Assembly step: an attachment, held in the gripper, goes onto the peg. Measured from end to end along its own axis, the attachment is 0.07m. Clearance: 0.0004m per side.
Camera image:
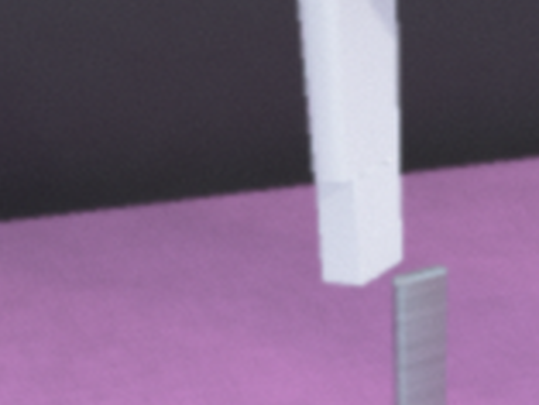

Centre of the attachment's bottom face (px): (363, 271)
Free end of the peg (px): (419, 272)
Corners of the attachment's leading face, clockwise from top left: (322, 282), (364, 256), (403, 260), (362, 286)
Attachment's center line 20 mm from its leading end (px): (356, 141)
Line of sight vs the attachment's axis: 73 degrees
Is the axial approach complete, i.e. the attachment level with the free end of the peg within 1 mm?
Yes
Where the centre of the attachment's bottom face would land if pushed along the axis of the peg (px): (363, 273)
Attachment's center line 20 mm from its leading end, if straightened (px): (360, 142)
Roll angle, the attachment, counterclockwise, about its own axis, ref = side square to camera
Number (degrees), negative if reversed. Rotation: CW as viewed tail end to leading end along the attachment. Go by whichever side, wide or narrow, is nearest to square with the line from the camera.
-28
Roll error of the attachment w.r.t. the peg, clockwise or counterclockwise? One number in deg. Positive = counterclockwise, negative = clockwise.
27
